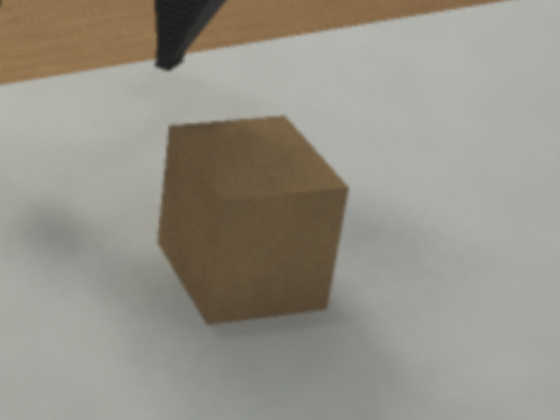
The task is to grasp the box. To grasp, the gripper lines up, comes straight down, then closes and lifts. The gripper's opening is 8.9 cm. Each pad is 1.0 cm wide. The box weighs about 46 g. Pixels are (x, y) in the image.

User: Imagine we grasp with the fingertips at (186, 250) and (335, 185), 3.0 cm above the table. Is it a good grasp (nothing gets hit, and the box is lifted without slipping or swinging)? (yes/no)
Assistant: yes
